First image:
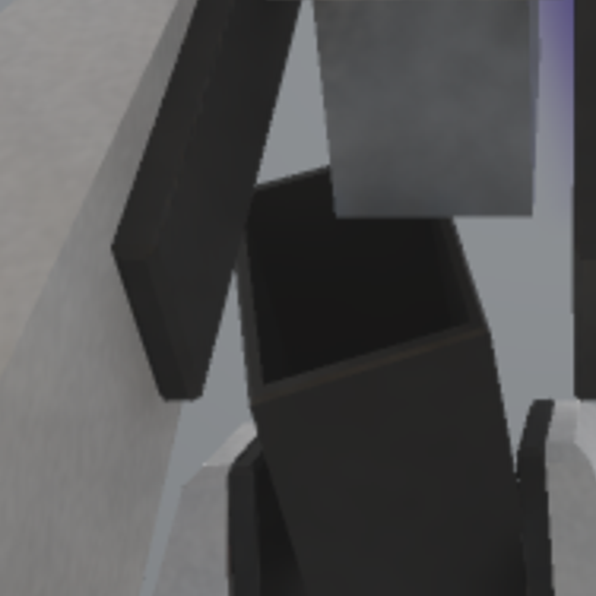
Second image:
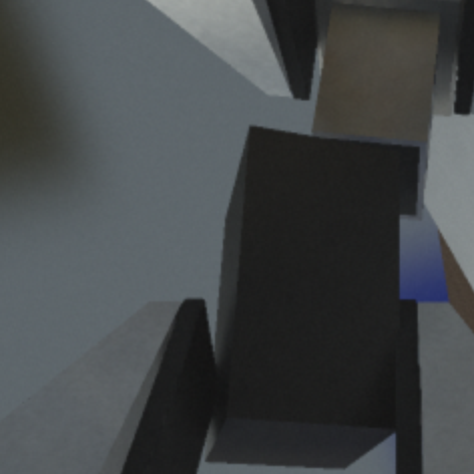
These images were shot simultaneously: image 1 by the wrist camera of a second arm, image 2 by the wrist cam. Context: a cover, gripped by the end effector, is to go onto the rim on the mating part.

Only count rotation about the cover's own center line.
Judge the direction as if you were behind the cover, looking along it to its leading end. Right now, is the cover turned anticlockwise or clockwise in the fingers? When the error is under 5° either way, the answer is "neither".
clockwise
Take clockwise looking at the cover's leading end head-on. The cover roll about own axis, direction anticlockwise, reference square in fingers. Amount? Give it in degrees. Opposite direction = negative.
+17
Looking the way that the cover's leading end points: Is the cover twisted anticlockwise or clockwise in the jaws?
clockwise
